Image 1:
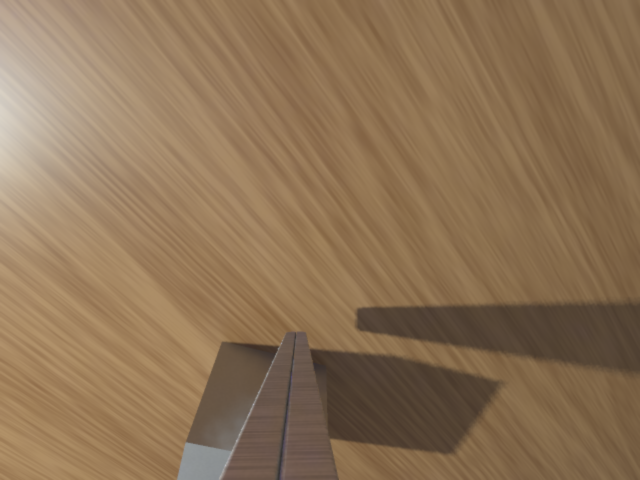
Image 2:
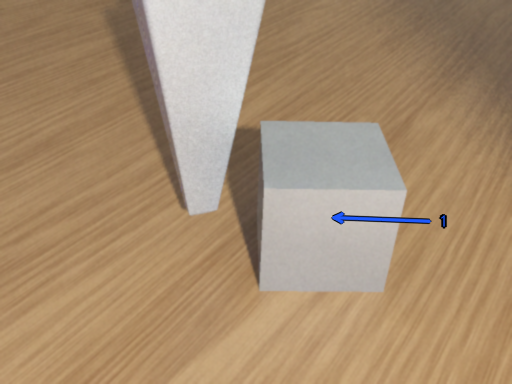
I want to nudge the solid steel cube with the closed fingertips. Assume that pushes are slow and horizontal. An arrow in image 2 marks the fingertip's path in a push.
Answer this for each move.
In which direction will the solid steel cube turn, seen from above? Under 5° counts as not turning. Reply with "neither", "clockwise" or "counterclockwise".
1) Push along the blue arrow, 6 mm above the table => counterclockwise
